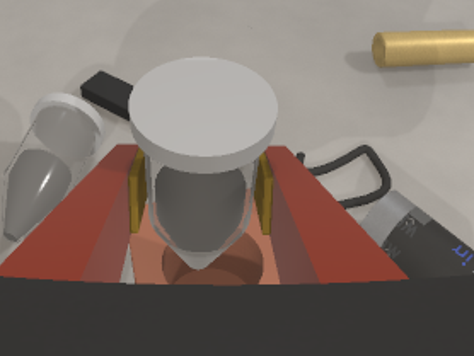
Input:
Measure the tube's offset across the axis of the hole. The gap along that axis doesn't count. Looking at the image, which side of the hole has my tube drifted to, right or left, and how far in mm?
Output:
Left, 5 mm
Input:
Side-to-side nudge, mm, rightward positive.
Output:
5 mm
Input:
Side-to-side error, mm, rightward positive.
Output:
-5 mm
